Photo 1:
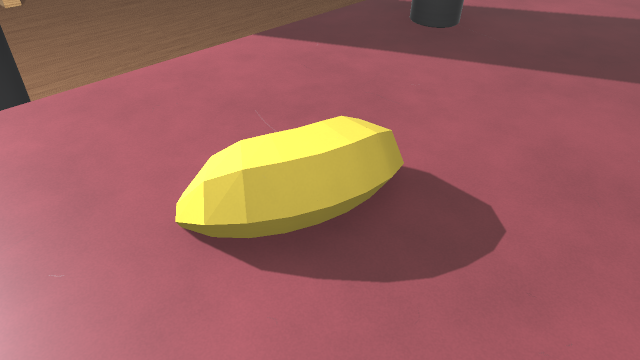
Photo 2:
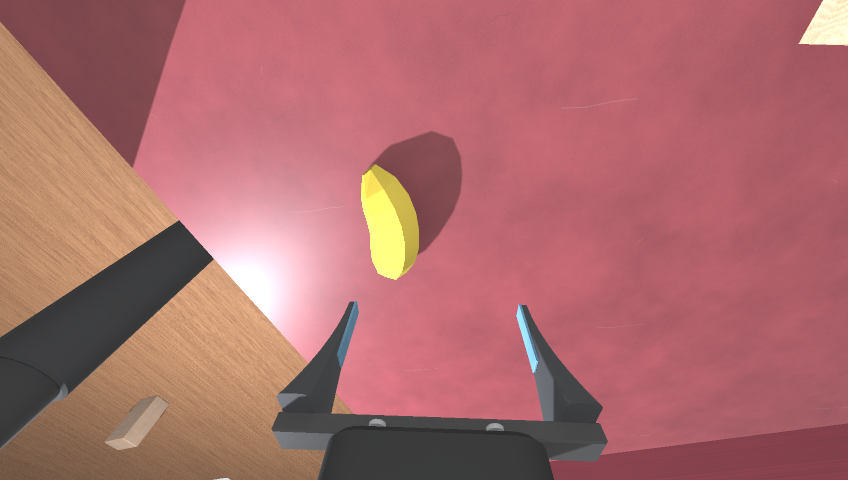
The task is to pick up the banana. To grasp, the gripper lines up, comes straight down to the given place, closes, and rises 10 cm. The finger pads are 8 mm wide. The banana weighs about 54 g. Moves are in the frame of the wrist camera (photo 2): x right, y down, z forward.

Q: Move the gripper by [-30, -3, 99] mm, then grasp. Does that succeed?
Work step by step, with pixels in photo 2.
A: Open fingertips: [346, 275] and [440, 276]
Their height above the table: 17 mm
Way in: clear.
The fingers overlap it by 8 mm from their tips.
They meet a corner or a slope.
That's too steep for friction to hold.
Answer: No.
